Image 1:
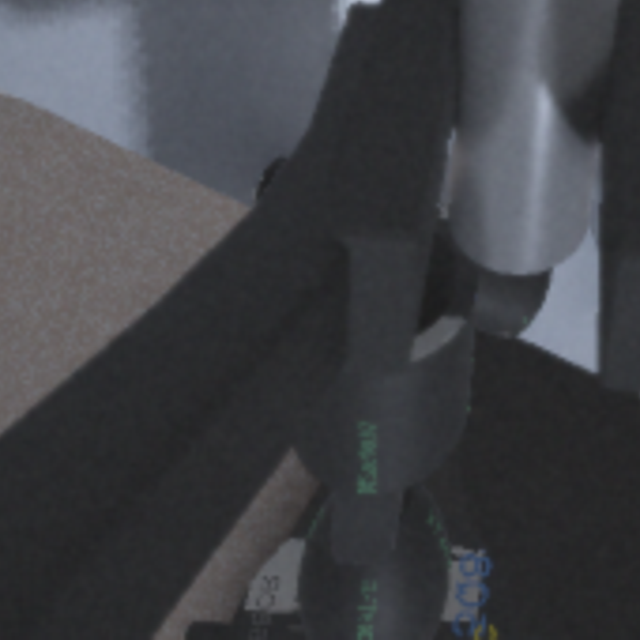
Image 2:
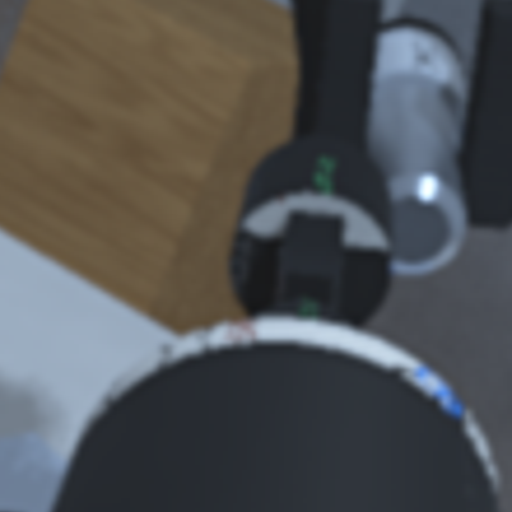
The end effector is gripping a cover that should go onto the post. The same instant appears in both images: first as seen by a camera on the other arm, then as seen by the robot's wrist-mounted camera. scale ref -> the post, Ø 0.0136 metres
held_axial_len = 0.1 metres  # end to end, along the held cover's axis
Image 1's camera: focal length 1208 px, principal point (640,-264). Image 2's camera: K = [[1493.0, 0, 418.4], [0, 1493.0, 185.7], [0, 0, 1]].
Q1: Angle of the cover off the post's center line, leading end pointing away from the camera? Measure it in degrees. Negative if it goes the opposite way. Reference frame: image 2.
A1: 0
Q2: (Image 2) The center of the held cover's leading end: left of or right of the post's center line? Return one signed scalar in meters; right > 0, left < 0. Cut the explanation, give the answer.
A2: -0.012
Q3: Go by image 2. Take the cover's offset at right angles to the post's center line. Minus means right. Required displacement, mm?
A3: -12 mm
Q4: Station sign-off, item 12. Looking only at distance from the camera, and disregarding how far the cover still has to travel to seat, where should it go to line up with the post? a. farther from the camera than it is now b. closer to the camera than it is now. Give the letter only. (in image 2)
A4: a
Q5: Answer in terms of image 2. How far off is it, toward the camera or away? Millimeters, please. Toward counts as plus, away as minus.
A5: +5 mm
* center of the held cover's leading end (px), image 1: (382,278)
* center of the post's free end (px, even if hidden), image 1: (517,228)
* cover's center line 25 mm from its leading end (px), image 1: (378,439)
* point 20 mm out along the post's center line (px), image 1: (504,360)
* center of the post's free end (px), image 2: (413,230)
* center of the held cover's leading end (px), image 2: (318,204)
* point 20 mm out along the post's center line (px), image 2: (415,300)
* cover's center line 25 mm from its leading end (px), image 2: (307,292)
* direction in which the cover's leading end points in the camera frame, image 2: [-0.02, -0.37, 0.93]
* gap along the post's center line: 0.004 m
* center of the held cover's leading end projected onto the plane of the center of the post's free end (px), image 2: (319,192)
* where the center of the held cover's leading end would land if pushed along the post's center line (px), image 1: (383,251)
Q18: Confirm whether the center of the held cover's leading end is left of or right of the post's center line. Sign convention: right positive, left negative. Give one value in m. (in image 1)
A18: -0.013
